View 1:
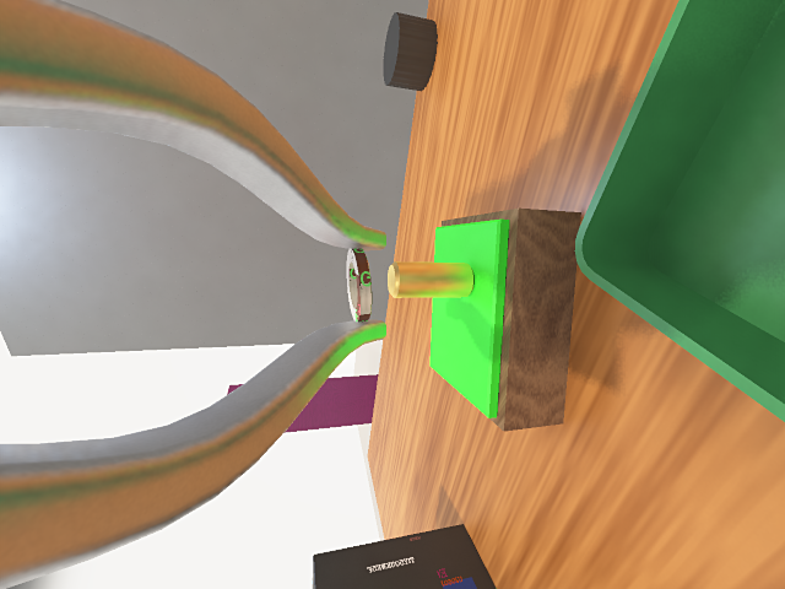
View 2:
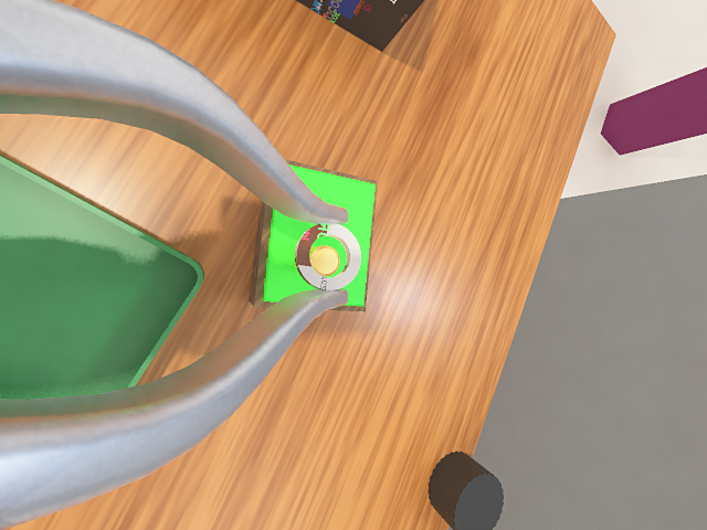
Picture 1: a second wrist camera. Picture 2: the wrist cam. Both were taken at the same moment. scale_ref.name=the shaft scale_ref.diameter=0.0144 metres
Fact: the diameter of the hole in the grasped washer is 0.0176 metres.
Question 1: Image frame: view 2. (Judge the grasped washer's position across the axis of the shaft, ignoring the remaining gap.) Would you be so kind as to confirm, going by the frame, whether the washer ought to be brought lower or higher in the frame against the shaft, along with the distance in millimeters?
Lower, 1.9 mm
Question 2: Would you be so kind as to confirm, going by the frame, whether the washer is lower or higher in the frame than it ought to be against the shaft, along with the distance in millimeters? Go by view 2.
Higher, 1.9 mm
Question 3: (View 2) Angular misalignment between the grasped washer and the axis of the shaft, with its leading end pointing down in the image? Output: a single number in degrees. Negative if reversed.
5
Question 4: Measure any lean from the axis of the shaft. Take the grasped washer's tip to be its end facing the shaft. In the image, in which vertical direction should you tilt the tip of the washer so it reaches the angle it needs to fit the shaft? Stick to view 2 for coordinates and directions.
Up
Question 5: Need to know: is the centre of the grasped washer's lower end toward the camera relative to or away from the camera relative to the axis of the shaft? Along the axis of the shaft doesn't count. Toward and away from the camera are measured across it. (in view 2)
Toward
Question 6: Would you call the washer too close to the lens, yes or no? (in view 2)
Yes
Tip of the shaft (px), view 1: (391, 279)
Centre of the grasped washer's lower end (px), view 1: (363, 284)
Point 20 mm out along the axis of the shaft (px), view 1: (340, 279)
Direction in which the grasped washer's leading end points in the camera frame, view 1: [0.96, -0.08, 0.27]
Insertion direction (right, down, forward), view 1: [0.96, 0.00, 0.27]
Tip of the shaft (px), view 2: (326, 261)
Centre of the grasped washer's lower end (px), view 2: (327, 256)
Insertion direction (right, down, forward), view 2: [-0.41, 0.00, 0.91]
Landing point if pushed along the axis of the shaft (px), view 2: (318, 256)
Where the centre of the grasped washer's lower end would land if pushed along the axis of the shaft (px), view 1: (393, 284)
